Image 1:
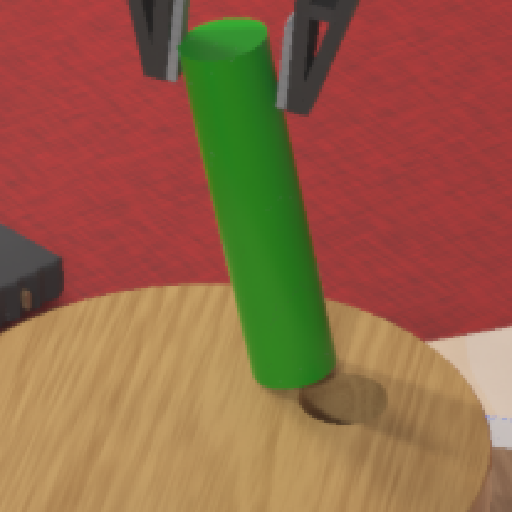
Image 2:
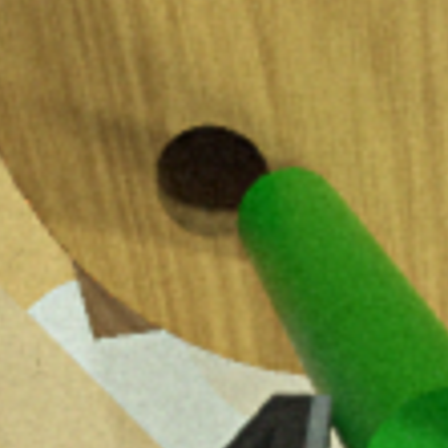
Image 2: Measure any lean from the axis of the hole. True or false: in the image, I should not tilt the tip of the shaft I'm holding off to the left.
True

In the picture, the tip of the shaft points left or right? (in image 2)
left

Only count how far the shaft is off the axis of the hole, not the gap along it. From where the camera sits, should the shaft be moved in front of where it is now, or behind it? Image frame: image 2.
in front

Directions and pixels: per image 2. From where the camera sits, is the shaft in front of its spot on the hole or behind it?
behind

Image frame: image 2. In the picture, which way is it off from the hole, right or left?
right
